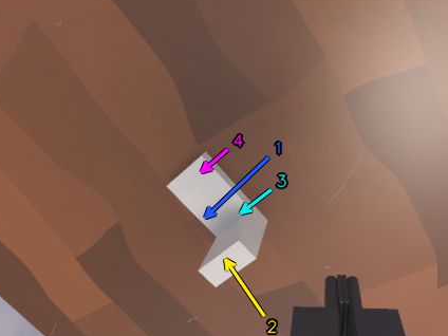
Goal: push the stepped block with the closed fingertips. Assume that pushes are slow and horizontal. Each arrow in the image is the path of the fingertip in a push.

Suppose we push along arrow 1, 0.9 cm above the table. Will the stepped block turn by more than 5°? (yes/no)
yes
